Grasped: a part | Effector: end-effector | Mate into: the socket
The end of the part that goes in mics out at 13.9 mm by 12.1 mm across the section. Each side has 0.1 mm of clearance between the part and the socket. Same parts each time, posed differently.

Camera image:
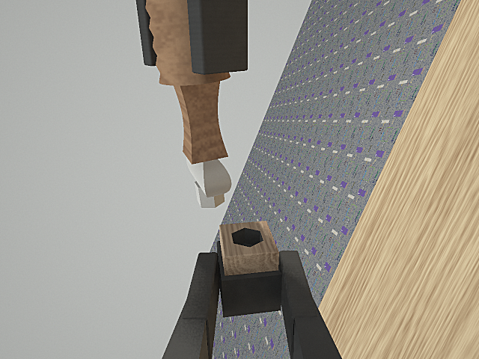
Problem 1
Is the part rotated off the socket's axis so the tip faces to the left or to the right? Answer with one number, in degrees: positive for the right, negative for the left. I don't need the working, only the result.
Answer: 4
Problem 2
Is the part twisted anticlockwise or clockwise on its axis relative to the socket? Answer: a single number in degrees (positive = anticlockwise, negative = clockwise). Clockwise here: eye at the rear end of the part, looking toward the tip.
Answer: 13
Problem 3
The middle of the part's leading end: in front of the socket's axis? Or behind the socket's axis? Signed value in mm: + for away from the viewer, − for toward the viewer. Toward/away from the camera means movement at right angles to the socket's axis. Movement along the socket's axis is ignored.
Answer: 30
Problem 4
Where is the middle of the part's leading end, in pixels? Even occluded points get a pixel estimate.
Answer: (211, 201)

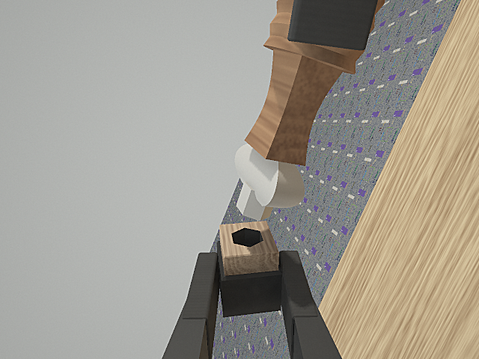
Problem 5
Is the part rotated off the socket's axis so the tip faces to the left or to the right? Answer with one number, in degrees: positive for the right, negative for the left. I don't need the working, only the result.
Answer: -18
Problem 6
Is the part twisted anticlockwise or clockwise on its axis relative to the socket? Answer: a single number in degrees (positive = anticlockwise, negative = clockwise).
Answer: 14
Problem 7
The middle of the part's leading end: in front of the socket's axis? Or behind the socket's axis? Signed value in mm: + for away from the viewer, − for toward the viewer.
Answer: -1
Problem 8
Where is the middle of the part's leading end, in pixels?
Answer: (252, 211)

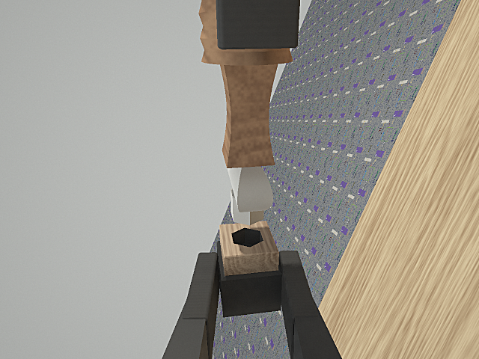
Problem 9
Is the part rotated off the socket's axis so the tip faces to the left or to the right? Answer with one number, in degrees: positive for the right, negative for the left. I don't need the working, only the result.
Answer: 0
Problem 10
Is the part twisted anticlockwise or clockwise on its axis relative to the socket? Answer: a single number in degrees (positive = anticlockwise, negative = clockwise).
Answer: 0
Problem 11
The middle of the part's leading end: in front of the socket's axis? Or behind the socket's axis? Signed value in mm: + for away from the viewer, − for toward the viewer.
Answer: 0
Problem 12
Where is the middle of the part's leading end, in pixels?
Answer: (247, 216)
